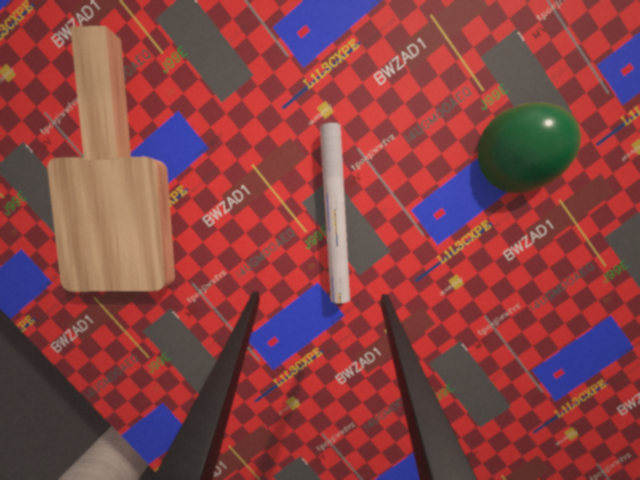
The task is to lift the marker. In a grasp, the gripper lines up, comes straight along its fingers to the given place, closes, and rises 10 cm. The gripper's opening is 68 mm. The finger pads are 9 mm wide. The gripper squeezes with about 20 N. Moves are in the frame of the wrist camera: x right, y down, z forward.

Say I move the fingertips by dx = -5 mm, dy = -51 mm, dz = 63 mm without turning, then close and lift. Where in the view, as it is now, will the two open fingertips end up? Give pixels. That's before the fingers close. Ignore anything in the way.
[272, 215] and [355, 216]

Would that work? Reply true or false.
true
